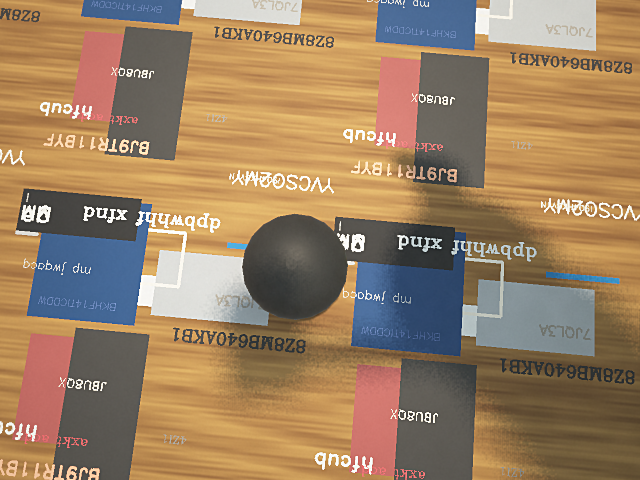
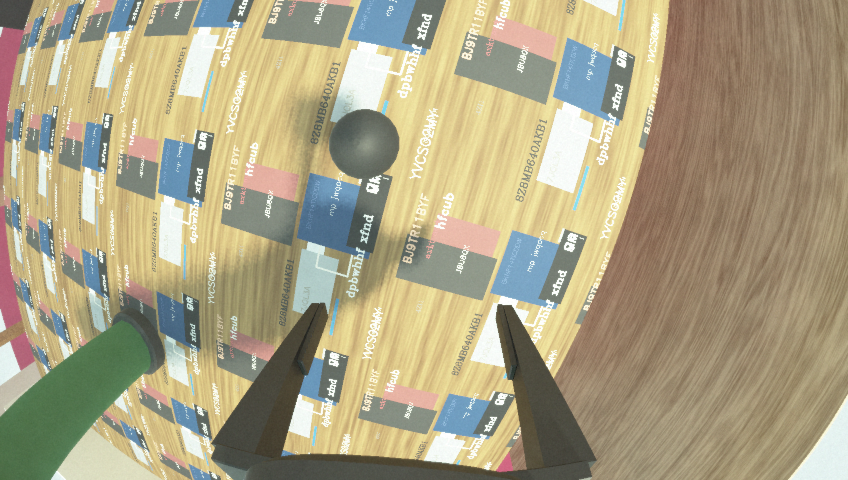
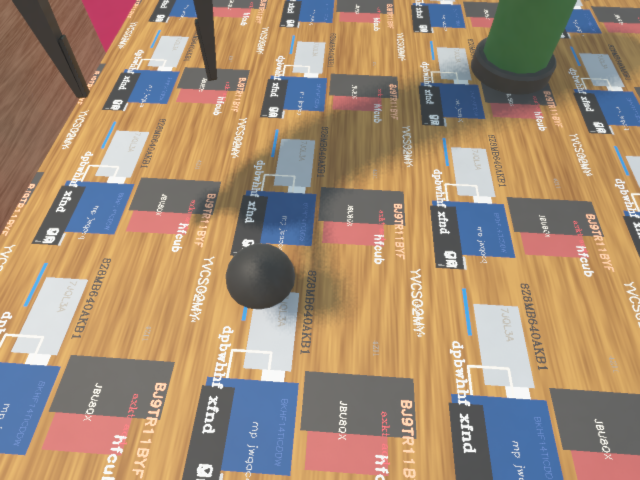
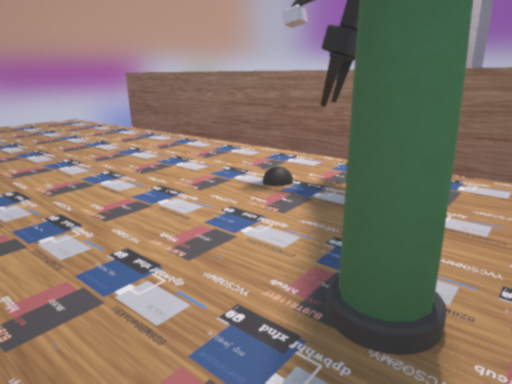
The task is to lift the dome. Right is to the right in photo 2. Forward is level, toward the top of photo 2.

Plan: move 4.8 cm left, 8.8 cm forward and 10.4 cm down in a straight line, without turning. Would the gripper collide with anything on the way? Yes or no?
No
